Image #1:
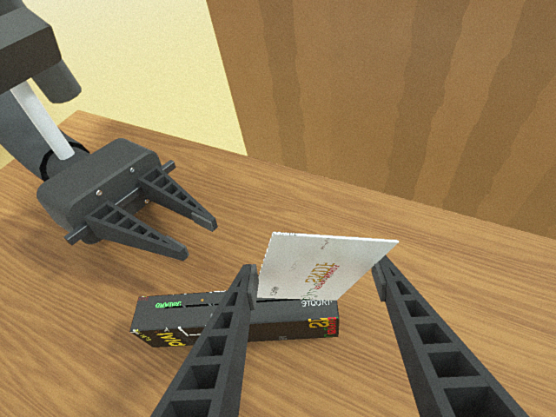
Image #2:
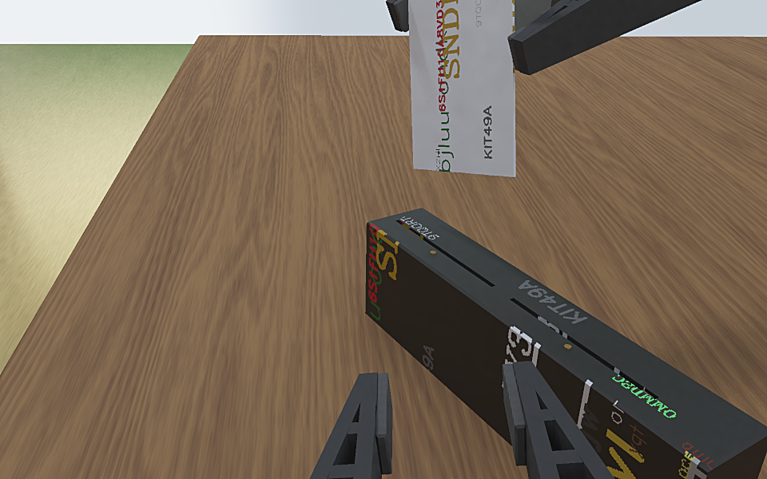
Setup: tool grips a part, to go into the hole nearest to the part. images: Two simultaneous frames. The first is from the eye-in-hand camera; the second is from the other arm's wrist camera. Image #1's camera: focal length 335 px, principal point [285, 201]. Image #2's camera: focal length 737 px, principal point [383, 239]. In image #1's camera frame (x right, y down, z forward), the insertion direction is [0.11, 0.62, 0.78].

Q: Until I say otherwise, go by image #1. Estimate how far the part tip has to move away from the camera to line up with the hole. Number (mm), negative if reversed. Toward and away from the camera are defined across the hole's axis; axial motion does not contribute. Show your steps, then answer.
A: Image #1: bottom at [294, 298], hole at [289, 299]
Image #2: bottom at [460, 172], hole at [441, 250]
Let g be the gap along the axis, d the offset away from image #1's camera, and s the offset to the right in image #1
s ≈ 3.3 mm
In image #1 it looks -0.1 mm out along the axis: 0.39 g + 0.92 d - 0.02 s = -0.1
In image #2 it looks 26.7 mm out along the axis: 0.88 g - 0.35 d + 0.31 s = 26.7
Solving: g = 25.0 mm, d = -10.6 mm
Answer: 10.6

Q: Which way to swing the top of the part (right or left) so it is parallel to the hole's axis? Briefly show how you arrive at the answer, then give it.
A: Bottom at [294, 298]
50 mm back along its center line: [315, 269]
If it were straight, that would be at [286, 259]
The difference has a component of 25.7 px right
At about 1.98 px/mm, that's 25.7 / 1.98 = 13.0 mm
Its top leans asin(13.0 / 50) = 15° that way, so its bottom points left
Answer: left

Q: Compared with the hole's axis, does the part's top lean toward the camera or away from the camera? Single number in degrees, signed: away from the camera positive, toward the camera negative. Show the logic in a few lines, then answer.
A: Bottom at [294, 298]
50 mm back along its center line: [315, 269]
If it were straight, that would be at [286, 259]
The difference has a component of 14.1 px toward the camera
At about 1.78 px/mm, that's 14.1 / 1.78 = 7.9 mm
Its top leans asin(7.9 / 50) = 9° that way, so its bottom points away from the camera
Answer: -9

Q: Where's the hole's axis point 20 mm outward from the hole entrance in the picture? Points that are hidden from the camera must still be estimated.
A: [286, 287]

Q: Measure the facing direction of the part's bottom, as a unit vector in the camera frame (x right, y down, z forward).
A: [-0.18, 0.53, 0.83]

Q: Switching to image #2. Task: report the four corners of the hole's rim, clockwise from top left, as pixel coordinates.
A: [396, 221], [400, 220], [494, 284], [490, 286]

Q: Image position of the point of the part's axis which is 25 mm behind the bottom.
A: [458, 97]

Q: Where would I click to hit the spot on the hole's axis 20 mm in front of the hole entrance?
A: [445, 197]

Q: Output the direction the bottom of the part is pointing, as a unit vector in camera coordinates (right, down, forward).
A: [0.04, 0.98, 0.18]

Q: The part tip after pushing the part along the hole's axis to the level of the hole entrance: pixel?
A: [455, 238]

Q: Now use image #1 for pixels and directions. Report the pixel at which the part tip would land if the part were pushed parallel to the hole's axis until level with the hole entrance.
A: [297, 312]
